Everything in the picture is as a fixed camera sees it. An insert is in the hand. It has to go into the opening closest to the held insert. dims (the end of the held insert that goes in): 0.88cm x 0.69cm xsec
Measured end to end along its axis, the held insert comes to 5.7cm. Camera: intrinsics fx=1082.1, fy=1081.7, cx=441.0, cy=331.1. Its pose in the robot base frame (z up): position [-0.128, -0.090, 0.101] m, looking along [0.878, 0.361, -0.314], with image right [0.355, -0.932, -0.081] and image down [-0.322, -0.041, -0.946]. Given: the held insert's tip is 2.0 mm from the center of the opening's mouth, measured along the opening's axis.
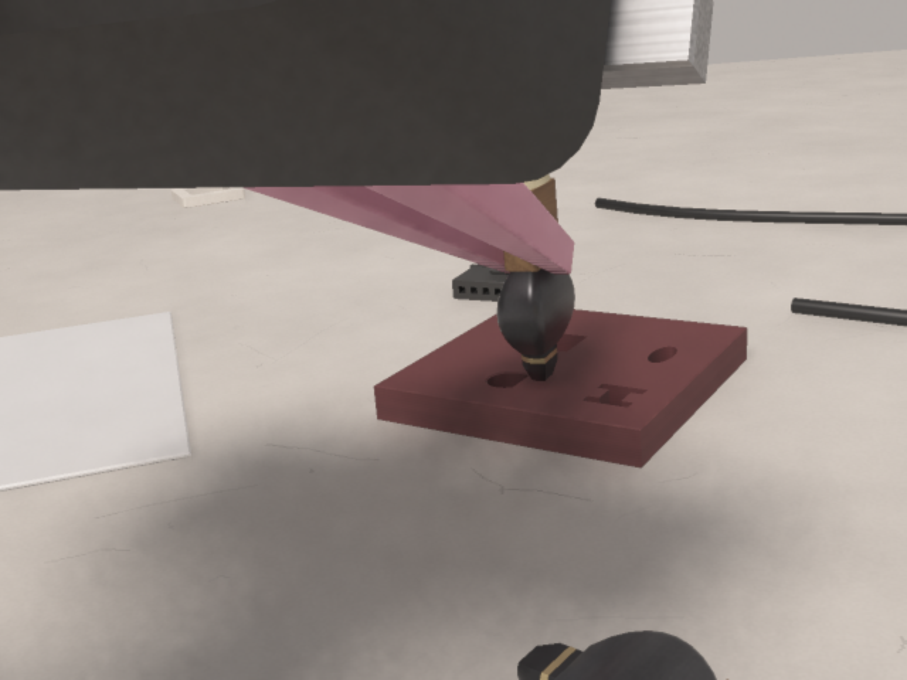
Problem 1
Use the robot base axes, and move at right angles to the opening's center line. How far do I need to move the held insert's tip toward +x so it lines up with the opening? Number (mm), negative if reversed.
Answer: 2.2
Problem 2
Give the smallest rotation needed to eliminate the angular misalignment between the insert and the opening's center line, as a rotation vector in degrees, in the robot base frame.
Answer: [2, 0, 0]
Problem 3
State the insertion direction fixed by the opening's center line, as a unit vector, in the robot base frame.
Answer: [0.00, 0.00, -1.00]
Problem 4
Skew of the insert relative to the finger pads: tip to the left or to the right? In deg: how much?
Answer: 0°
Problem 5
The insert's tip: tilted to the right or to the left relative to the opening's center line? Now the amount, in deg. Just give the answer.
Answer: right, 1°
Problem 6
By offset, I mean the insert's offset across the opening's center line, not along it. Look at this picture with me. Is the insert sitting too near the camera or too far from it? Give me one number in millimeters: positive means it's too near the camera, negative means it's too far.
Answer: +4.9 mm
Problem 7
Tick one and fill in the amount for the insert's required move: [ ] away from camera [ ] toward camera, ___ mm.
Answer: Away from camera, 4.9 mm
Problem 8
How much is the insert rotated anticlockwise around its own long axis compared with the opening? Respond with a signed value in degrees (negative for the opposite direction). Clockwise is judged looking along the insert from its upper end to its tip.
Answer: 5
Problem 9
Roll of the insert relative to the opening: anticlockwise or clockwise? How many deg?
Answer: anticlockwise, 5°
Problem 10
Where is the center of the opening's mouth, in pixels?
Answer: [508, 379]
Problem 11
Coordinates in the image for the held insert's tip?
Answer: [542, 376]
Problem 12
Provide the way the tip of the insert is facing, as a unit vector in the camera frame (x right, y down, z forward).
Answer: [0.11, 0.95, 0.30]
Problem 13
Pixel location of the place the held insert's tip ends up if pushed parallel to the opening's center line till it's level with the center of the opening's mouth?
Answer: [543, 384]
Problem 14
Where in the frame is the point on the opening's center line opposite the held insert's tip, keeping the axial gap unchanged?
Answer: [507, 371]
